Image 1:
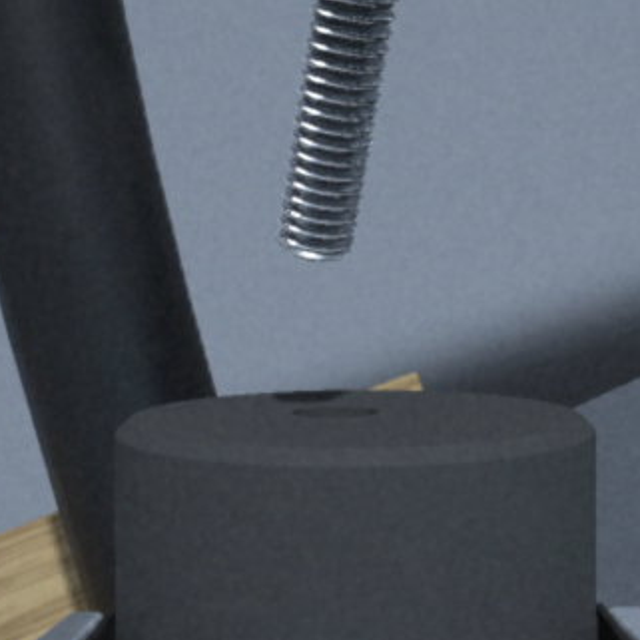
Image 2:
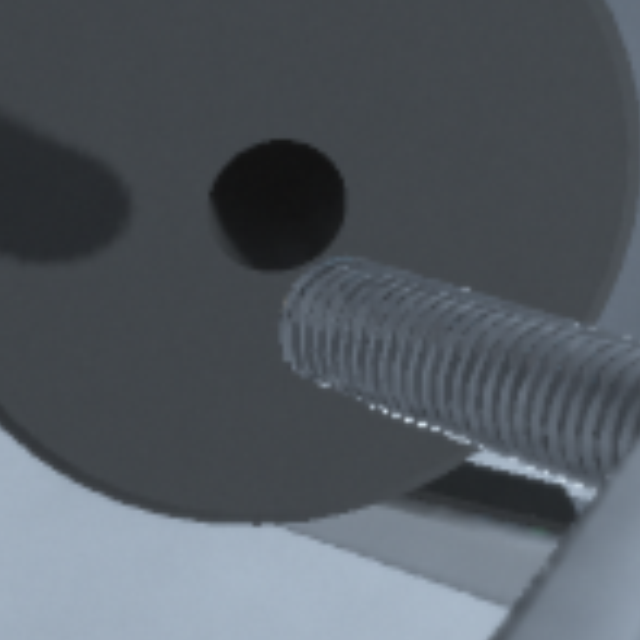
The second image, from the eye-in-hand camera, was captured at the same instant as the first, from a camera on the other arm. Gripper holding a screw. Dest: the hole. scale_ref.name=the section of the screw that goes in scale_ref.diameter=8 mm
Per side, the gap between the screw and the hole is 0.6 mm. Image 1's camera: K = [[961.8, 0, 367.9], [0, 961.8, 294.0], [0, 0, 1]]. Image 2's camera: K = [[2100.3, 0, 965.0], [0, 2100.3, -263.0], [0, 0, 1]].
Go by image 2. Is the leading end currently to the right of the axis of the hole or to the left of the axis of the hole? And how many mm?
right, 3.0 mm
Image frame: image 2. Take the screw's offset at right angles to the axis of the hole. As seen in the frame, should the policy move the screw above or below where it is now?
Above
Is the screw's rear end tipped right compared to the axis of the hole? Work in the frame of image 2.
yes
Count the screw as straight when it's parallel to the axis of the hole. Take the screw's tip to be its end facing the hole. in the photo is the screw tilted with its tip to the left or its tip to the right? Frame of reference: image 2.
left
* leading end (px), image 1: (313, 246)
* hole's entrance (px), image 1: (335, 412)
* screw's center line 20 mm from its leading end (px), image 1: (346, 51)
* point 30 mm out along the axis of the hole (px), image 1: (334, 128)
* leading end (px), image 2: (333, 317)
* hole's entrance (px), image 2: (277, 205)
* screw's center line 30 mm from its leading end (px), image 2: (634, 421)
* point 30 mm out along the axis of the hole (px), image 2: (286, 323)
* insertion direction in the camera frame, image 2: [-0.33, -0.01, 0.95]
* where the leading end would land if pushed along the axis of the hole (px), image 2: (323, 250)
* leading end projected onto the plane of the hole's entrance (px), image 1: (314, 417)
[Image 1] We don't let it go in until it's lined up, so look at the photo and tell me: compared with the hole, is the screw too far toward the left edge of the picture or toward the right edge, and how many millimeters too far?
Toward the left edge, 2.2 mm
